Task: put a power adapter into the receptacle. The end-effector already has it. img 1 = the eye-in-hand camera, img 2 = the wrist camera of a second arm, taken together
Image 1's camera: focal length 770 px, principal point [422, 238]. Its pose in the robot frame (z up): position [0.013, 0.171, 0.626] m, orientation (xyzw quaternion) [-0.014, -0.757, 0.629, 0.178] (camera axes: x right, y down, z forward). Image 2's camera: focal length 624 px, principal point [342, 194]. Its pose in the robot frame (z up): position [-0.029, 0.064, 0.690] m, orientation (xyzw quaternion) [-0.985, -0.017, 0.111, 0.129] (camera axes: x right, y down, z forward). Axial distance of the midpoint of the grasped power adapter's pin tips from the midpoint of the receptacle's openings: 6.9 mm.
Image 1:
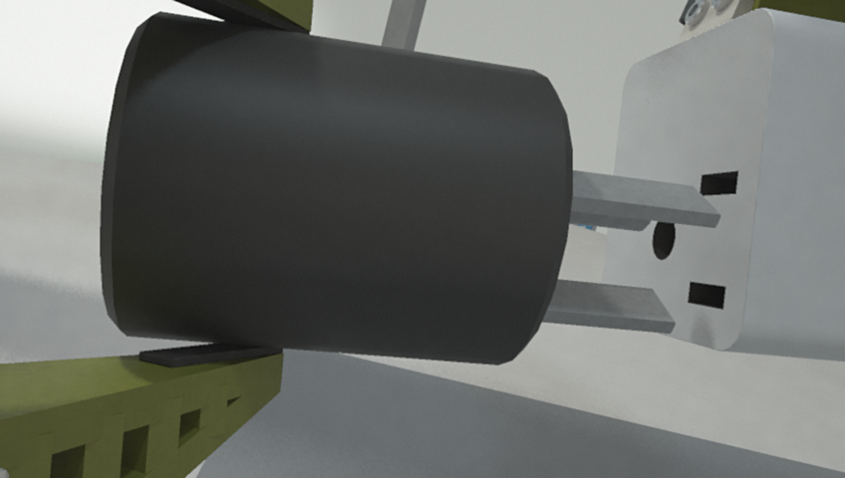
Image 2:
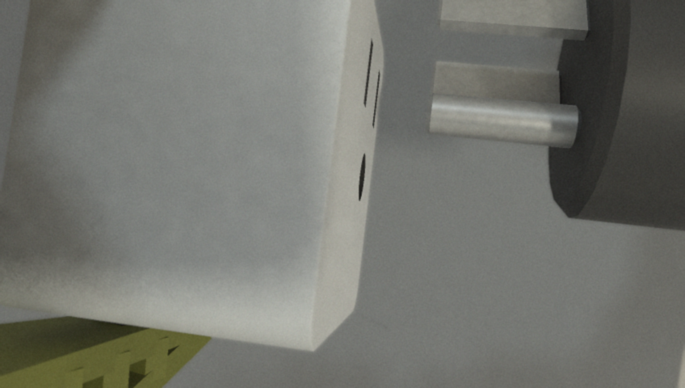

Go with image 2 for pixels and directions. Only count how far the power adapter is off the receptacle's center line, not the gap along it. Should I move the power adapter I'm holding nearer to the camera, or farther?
I should move it nearer.

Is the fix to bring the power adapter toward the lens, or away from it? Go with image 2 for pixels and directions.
Toward the lens, 1.9 mm.

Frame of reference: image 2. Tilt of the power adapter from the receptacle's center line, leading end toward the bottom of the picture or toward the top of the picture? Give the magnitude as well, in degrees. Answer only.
0°

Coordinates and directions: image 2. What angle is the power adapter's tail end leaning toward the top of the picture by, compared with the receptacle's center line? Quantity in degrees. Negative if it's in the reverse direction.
0

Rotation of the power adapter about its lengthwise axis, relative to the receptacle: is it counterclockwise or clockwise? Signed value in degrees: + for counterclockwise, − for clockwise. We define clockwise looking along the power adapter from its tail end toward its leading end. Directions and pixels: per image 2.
-29

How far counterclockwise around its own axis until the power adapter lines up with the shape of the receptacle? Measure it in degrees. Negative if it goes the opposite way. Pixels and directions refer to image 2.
29
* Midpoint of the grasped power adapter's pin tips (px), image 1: [665, 236]
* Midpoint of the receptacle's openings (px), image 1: [688, 238]
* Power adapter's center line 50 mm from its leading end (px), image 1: [193, 181]
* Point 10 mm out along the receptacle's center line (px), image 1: [610, 229]
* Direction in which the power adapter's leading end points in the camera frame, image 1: [0.98, 0.11, 0.19]
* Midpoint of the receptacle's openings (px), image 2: [367, 129]
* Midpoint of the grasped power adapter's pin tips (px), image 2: [431, 76]
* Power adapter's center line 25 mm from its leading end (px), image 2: [649, 94]
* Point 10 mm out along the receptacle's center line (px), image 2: [451, 137]
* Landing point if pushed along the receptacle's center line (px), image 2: [374, 71]
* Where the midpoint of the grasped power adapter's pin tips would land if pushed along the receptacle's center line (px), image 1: [722, 243]

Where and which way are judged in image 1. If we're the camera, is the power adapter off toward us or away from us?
toward us
